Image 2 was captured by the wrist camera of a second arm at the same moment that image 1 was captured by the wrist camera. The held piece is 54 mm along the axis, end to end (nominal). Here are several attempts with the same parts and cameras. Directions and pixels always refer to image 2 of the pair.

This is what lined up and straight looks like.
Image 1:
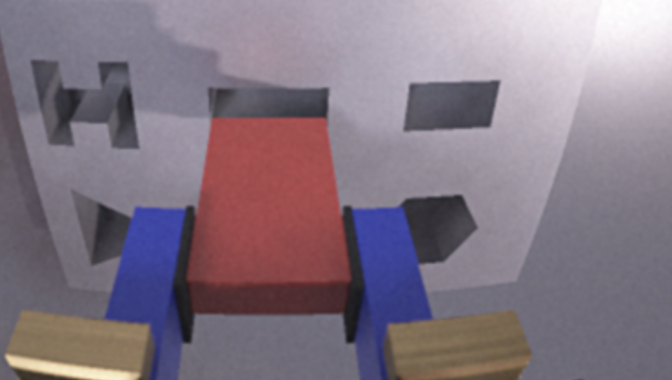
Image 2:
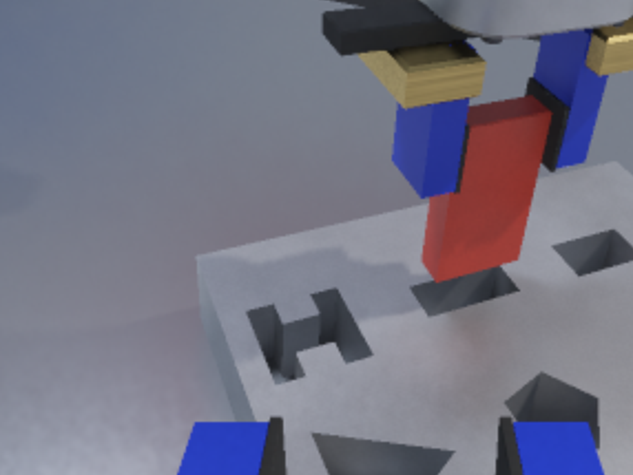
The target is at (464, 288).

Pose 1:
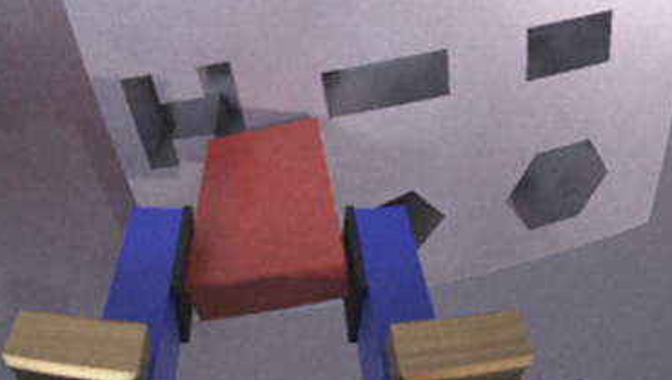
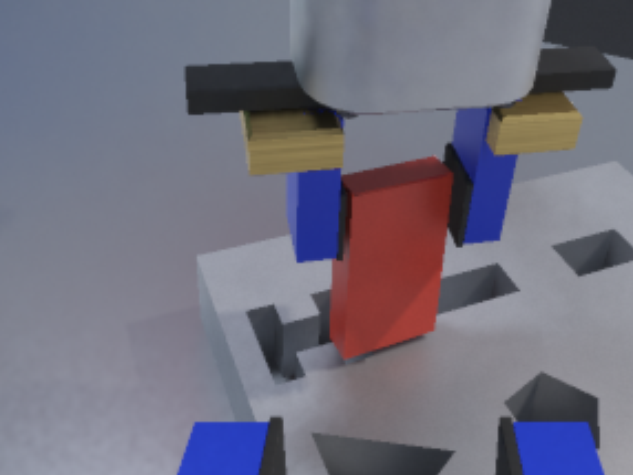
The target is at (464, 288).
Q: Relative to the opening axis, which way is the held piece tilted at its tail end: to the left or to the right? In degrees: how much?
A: left, 1 degree

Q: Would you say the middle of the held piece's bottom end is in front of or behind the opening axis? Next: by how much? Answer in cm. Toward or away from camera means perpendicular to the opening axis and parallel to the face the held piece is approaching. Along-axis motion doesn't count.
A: in front, 2.62 cm

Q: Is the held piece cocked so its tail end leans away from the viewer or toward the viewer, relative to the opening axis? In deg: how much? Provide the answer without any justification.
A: away, 4 degrees

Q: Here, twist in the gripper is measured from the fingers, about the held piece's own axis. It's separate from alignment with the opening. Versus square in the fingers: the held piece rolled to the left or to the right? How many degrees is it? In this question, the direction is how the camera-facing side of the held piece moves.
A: right, 13 degrees

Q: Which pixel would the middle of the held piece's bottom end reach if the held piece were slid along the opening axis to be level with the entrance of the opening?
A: (381, 340)

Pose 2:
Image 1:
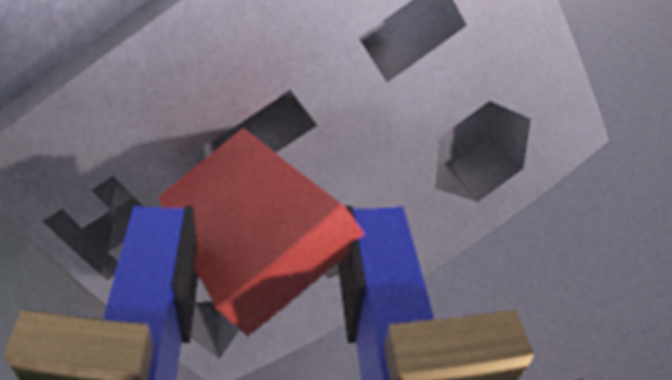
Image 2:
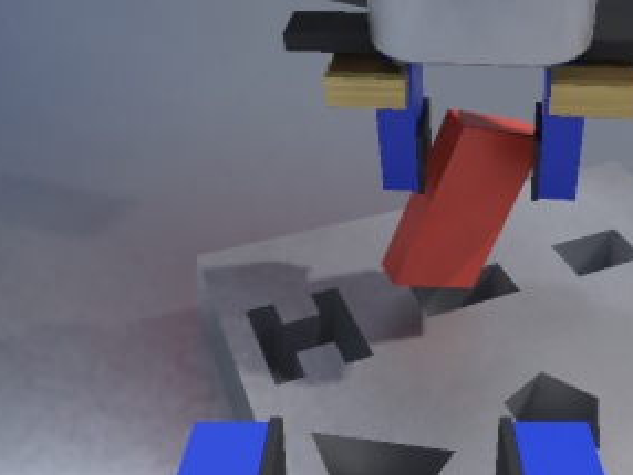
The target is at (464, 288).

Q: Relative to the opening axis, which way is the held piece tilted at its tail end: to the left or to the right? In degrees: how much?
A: right, 14 degrees

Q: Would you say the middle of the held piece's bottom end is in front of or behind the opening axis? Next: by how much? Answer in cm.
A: in front, 0.57 cm

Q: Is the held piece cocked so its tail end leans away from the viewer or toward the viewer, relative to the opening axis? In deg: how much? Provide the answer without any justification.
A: away, 12 degrees

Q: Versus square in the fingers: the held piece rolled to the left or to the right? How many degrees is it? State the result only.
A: right, 35 degrees

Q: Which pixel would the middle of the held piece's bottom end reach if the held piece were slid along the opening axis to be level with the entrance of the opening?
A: (424, 294)

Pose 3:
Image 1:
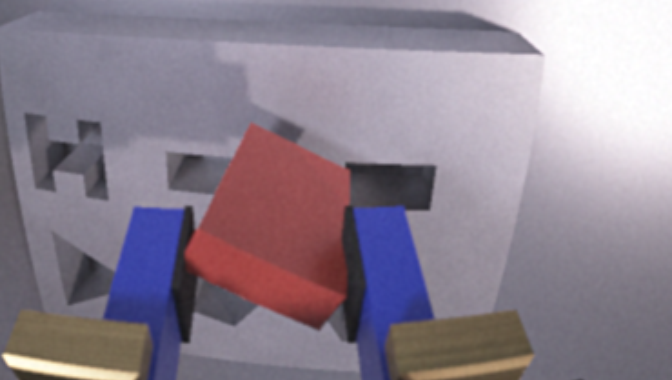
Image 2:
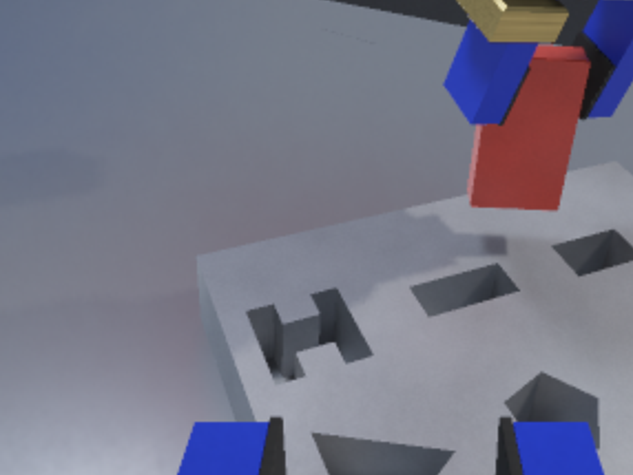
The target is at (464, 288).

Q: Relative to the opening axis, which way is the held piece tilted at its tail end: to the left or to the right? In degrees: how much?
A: left, 1 degree

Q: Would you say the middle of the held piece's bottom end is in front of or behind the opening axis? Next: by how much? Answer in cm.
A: behind, 2.73 cm

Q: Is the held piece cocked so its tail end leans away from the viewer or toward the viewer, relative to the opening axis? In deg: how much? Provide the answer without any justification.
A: away, 2 degrees

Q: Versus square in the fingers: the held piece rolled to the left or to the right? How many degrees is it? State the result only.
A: left, 26 degrees

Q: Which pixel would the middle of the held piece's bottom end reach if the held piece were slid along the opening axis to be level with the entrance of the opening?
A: (503, 240)

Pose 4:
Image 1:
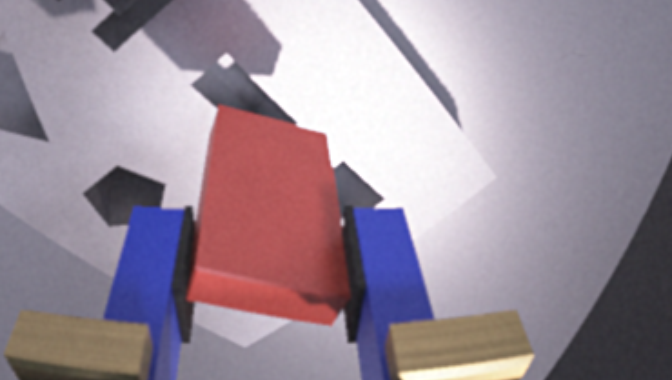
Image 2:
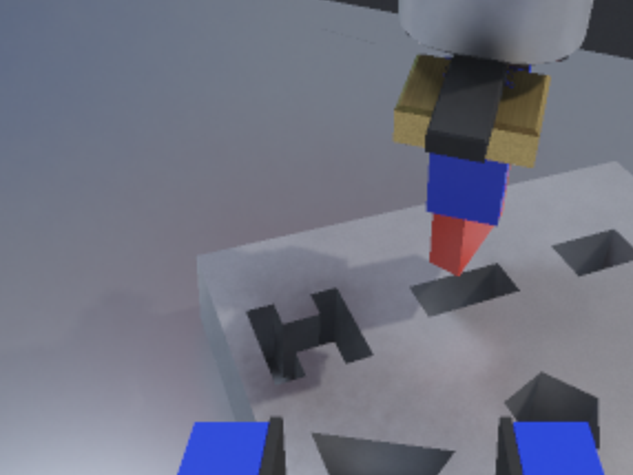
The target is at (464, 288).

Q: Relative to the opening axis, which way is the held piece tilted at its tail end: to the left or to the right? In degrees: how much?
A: left, 2 degrees

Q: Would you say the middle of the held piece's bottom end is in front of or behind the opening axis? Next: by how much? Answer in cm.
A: behind, 0.31 cm

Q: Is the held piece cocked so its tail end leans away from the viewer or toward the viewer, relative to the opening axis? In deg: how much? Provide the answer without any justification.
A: toward, 10 degrees

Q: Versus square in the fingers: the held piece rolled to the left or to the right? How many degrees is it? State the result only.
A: left, 17 degrees

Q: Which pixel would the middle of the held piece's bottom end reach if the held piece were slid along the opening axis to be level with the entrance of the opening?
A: (459, 280)
